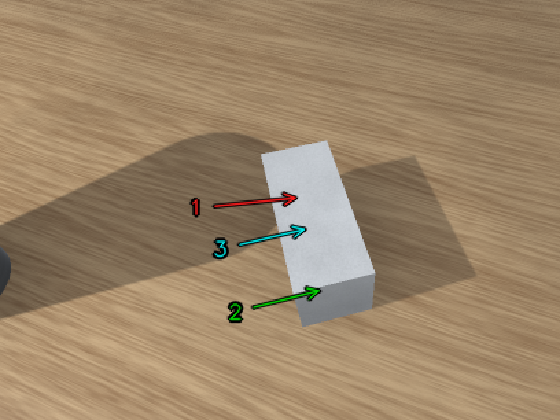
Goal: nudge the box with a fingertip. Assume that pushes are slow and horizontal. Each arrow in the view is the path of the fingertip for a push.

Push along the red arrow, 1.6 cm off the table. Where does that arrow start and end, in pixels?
From (214, 206) to (295, 198)

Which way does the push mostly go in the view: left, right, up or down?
right

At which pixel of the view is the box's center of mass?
(315, 229)

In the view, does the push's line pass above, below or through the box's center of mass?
Above it

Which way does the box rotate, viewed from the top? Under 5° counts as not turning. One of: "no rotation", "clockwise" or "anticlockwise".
clockwise
